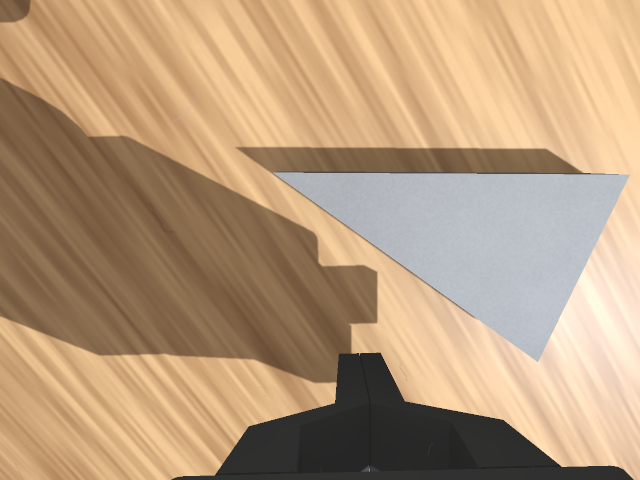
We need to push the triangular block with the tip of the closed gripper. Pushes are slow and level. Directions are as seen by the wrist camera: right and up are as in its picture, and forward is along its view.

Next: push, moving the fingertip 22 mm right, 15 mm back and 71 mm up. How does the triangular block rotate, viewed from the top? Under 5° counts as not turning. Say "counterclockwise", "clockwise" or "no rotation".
clockwise
